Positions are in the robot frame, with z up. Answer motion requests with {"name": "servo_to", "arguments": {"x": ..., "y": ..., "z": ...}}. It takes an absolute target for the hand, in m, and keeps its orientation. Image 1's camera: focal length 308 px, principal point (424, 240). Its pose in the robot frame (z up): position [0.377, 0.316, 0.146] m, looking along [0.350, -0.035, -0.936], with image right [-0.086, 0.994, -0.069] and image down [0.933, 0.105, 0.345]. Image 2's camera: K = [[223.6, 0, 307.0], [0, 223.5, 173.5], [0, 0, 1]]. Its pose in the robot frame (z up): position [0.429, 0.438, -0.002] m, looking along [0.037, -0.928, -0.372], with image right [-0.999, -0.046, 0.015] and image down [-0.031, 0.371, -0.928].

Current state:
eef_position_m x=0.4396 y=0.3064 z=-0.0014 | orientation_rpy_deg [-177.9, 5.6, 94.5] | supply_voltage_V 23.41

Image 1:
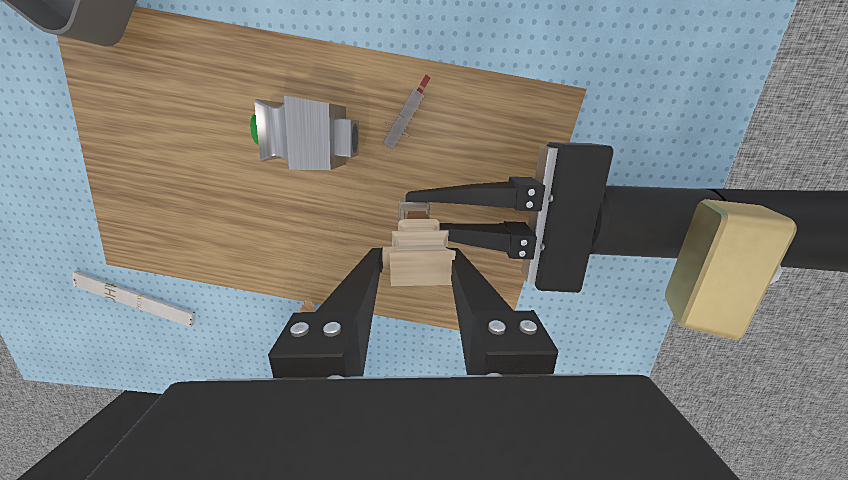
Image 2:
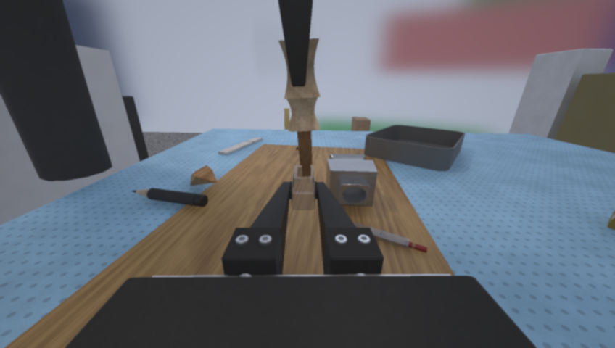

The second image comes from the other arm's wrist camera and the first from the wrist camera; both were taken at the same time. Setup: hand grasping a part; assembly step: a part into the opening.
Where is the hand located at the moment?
x=0.4396 y=0.3064 z=-0.0014
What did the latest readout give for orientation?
[-177.9, 5.6, 94.5]
